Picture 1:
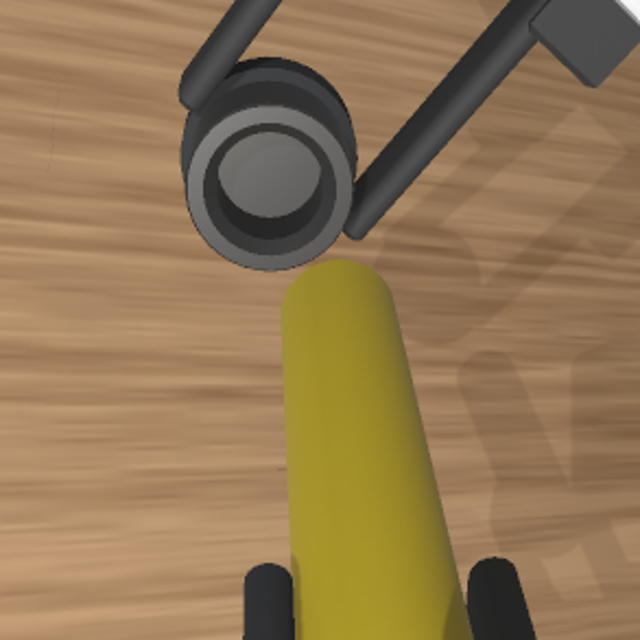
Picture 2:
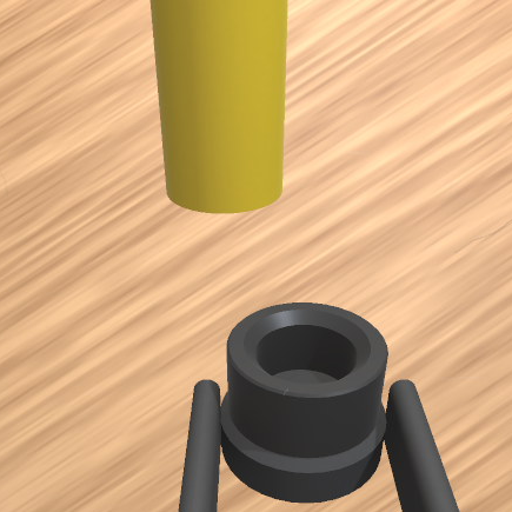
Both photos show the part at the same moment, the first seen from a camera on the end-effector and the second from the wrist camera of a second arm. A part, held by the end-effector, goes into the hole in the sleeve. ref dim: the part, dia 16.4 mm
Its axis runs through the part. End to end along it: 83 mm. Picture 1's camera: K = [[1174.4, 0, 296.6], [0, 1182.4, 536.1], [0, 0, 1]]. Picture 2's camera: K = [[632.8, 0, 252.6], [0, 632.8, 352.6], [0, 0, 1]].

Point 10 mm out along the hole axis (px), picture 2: (310, 291)
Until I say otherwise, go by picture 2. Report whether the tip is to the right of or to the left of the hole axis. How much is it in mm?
12.9 mm left
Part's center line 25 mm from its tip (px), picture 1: (349, 398)
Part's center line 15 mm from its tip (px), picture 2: (221, 76)
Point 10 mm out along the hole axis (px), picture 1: (270, 214)
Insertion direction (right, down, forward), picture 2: [0.00, 0.80, 0.59]
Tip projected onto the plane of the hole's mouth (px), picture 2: (228, 340)
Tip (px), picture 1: (337, 314)
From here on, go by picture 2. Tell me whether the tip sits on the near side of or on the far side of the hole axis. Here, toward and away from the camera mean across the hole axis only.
Far side
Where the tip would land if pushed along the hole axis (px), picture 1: (328, 246)
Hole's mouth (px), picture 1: (269, 191)
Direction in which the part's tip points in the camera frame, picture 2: [0.00, 0.80, 0.60]
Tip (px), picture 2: (224, 189)
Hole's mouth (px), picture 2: (306, 343)
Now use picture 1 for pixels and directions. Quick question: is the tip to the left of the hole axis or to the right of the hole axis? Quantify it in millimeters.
8.6 mm right
